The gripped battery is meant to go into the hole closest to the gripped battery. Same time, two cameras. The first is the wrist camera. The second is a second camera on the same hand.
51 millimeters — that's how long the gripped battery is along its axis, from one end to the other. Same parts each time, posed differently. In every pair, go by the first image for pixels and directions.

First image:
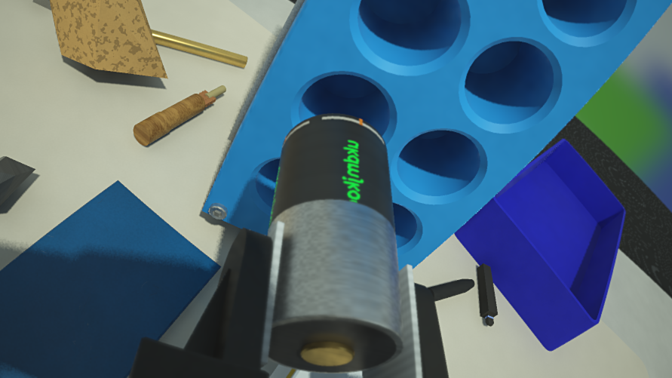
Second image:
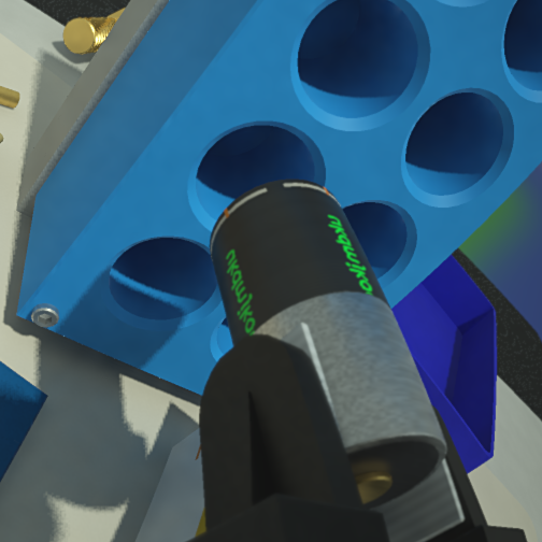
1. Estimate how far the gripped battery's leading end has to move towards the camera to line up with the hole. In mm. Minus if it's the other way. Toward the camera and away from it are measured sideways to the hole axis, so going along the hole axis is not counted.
-2.1
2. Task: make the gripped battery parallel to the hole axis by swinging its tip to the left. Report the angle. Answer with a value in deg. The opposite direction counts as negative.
-4
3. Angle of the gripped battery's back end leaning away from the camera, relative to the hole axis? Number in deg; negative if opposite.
3
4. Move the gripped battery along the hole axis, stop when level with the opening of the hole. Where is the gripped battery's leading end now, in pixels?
[340, 112]

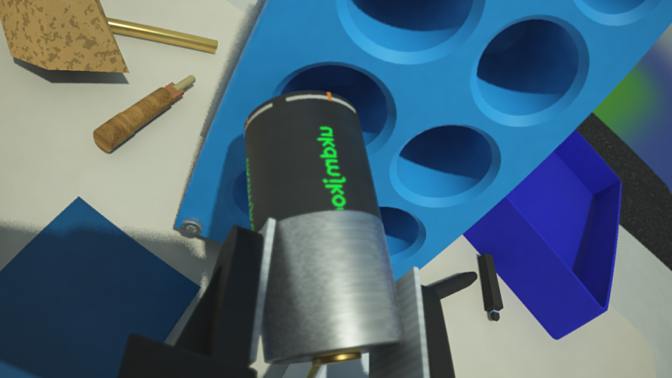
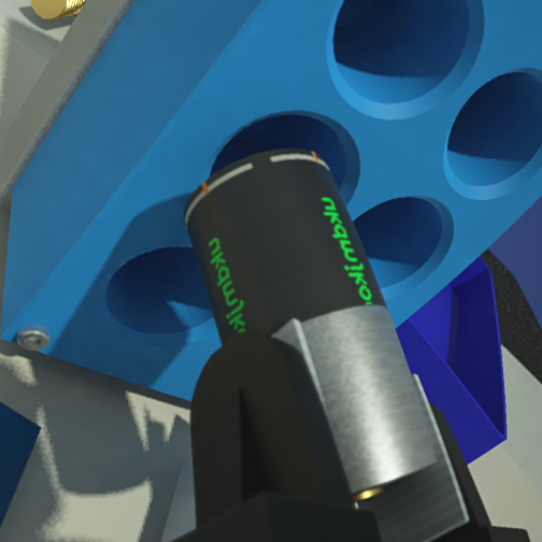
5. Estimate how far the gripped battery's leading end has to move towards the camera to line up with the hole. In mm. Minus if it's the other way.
-1.0
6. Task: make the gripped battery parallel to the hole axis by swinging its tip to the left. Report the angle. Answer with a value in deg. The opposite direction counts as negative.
-12
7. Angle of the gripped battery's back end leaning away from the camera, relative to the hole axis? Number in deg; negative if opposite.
17
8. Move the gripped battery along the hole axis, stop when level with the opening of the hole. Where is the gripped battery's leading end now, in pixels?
[303, 112]

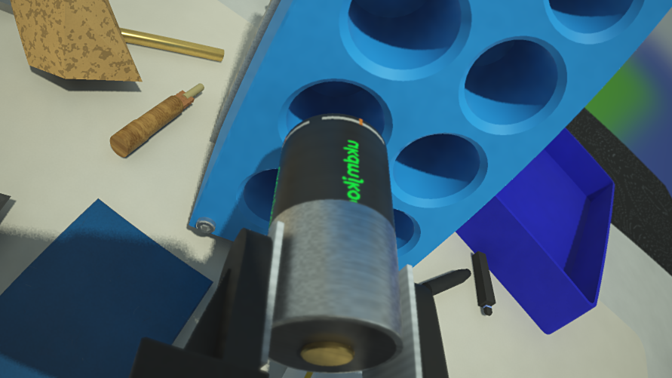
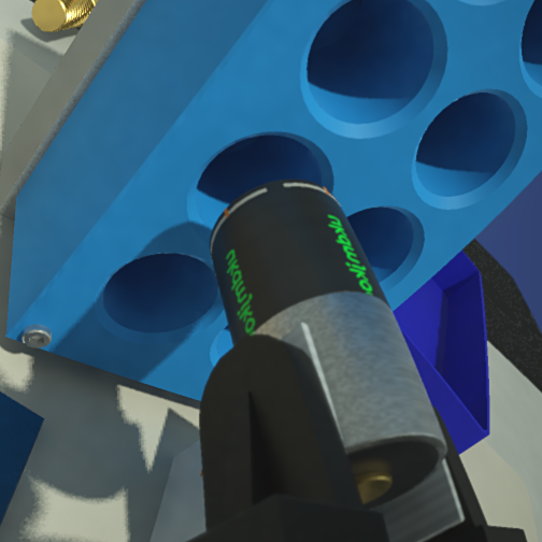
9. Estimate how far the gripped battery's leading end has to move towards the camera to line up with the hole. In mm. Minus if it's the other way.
0.0
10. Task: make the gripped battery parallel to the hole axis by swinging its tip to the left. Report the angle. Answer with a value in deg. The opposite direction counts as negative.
0
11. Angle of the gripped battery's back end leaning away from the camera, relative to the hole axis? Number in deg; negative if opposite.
0
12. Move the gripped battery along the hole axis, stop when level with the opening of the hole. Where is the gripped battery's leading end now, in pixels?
[335, 127]
